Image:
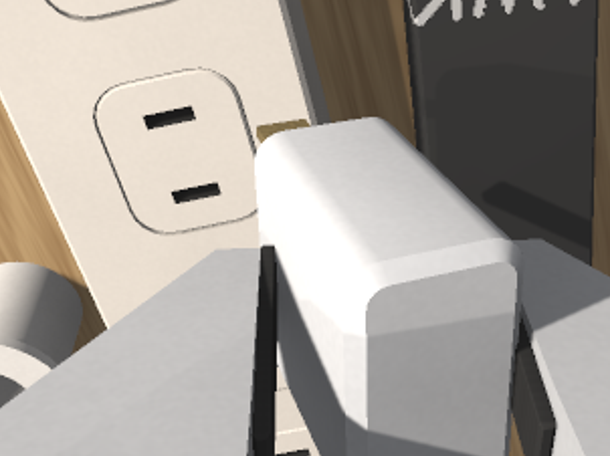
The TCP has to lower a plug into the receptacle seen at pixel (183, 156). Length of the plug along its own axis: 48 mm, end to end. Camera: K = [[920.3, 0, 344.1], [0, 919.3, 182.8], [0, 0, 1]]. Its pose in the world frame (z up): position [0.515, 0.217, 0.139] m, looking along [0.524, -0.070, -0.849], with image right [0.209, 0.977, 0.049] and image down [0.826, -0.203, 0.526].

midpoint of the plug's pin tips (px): (282, 172)
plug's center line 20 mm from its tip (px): (333, 246)
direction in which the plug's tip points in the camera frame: [-0.33, -0.42, 0.85]
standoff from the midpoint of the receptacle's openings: 12.9 mm
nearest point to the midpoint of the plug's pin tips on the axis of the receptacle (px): (173, 206)
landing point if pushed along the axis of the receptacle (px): (283, 124)

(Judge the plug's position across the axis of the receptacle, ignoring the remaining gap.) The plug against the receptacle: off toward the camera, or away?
toward the camera

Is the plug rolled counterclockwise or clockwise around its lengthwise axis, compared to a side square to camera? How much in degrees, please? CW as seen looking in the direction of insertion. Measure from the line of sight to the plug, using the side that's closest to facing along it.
clockwise, 27.7°

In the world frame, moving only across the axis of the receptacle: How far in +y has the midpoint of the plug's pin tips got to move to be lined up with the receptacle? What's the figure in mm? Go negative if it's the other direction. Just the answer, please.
-15.0

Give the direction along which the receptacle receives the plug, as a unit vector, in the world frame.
[0.00, 0.00, -1.00]

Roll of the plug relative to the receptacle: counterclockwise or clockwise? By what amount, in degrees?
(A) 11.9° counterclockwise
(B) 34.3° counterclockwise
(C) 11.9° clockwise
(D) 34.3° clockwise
C

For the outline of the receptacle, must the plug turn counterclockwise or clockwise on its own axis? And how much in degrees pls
counterclockwise, 11.9°

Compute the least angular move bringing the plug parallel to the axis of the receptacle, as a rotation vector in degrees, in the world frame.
[18, 2, 0]

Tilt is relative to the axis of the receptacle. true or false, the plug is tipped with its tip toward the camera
false

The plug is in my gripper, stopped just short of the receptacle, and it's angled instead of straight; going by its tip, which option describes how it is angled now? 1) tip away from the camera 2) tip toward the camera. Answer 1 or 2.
1
